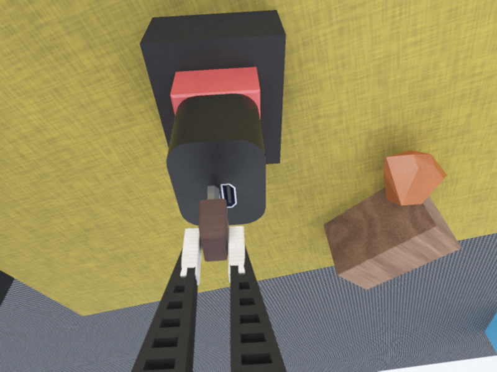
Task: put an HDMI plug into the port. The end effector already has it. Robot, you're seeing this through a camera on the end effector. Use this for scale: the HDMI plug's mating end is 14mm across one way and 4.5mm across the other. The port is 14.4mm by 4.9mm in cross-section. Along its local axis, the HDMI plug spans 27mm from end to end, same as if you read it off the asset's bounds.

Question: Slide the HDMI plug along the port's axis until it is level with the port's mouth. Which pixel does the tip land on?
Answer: (214, 190)
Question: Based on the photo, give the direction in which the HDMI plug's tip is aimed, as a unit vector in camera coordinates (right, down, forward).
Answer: [-0.07, -0.71, 0.71]
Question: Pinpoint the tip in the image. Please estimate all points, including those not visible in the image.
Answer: (214, 196)
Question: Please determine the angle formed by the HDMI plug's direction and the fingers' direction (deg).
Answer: 3
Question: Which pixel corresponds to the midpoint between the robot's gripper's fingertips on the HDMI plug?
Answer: (215, 232)
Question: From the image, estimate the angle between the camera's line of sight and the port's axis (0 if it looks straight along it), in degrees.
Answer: 47
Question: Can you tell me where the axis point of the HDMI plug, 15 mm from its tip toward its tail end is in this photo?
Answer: (214, 224)
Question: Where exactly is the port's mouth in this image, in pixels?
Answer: (229, 196)
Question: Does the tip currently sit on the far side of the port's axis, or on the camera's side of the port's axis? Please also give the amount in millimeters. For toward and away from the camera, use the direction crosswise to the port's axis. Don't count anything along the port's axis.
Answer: 3.5 mm to the camera's side
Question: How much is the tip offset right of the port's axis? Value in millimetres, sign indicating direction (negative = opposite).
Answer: -6.3
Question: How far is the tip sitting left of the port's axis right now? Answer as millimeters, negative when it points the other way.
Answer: +6.3
